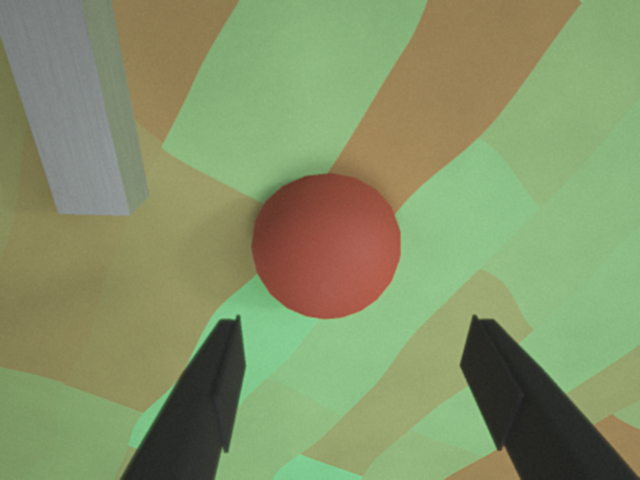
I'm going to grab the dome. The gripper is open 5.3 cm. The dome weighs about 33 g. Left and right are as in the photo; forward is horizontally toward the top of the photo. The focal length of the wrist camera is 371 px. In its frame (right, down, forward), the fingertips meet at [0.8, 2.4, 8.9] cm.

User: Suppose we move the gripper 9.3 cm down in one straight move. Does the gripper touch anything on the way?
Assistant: Yes.

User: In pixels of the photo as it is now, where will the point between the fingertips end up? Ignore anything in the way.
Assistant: [335, 196]
